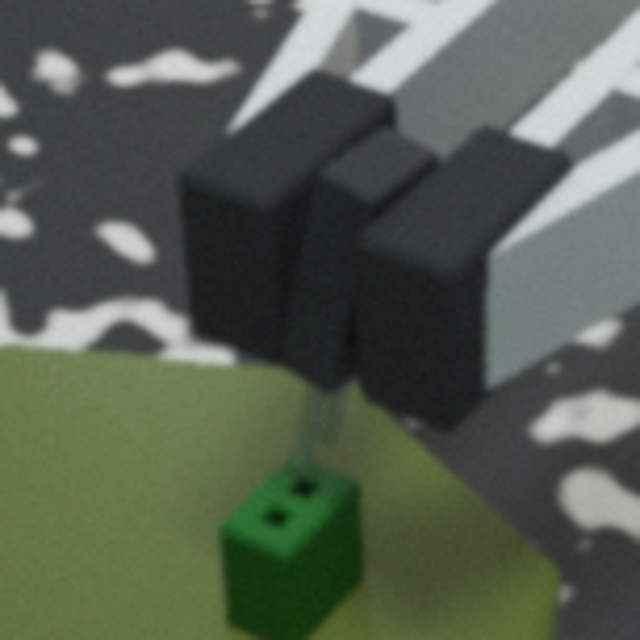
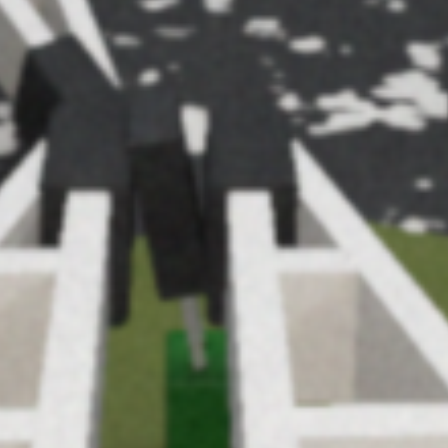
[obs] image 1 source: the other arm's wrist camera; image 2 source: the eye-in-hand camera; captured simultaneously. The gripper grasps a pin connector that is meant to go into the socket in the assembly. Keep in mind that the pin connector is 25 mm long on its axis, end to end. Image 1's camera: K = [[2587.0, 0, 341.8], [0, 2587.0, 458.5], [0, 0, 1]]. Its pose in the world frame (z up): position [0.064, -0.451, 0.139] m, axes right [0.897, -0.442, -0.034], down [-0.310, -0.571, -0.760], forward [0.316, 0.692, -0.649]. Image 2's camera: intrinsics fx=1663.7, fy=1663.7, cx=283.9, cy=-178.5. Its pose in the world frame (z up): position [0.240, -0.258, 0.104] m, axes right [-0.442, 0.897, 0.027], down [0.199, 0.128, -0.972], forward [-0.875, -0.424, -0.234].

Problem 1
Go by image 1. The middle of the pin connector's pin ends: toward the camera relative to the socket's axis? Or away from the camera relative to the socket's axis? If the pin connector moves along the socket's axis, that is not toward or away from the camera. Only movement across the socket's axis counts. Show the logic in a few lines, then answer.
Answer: Image 1: lower end at (314, 452), socket at (290, 501)
Image 2: lower end at (199, 351), socket at (198, 354)
Let g be the gap along the axis, d the offset away from image 1's camera, and s the offset to the right in image 1
s ≈ 1.9 mm
In image 1 it looks 3.4 mm out along the axis: 0.75 g + 0.66 d = 3.4
In image 2 it looks 0.2 mm out along the axis: 0.85 g - 0.41 d - 0.32 s = 0.2
Solving: g = 2.2 mm, d = 2.6 mm
So: Away
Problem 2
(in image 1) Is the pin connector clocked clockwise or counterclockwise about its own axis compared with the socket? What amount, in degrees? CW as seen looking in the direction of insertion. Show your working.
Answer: Across its lower end, its midline runs from (308, 448) to (320, 455)
Matched to the socket, that would run from (308, 448) to (320, 455)
So it's rolled about 0°
So: 0 deg
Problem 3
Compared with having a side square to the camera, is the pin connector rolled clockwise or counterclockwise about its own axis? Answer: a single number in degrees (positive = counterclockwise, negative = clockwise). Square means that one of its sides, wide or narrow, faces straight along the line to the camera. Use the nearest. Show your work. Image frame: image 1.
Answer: Across its lower end, its midline runs from (308, 448) to (320, 455)
Square to the camera, that would run from (307, 450) to (321, 453)
So it's rolled about 26° clockwise
So: -26
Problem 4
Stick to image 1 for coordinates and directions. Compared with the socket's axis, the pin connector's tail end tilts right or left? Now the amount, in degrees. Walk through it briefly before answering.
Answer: Lower end at (314, 452)
20 mm back along its center line: (366, 224)
If it were straight, that would be at (301, 219)
The difference has a component of 63.8 px right
At about 15.26 px/mm, that's 63.8 / 15.26 = 4.2 mm
Its tail end leans asin(4.2 / 20) = 12° that way, so its lower end points left
So: 12 deg right
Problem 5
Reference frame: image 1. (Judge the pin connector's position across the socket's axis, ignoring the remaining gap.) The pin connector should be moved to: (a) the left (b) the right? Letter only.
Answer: a
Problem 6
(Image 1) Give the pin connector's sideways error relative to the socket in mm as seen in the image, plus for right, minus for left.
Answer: +1.9 mm
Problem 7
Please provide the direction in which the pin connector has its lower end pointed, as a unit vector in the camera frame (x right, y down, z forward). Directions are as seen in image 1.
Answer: [-0.18, 0.74, 0.64]
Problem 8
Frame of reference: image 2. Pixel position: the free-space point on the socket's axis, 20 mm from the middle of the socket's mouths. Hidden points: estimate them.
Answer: (201, 157)
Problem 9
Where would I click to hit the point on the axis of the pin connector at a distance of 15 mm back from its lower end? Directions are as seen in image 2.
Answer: (172, 213)
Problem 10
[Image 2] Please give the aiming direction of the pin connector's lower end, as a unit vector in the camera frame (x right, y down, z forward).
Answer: [0.14, 0.93, 0.35]
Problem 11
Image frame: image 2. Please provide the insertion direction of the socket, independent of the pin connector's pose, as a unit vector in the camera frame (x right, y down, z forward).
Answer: [-0.03, 0.97, 0.23]
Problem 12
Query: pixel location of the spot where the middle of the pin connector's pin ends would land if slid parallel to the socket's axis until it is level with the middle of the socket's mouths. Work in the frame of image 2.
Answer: (199, 373)
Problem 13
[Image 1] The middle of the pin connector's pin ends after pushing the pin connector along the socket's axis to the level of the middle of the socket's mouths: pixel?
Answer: (315, 475)
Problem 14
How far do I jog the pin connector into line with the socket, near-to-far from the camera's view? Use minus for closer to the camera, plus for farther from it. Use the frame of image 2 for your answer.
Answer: +3.2 mm
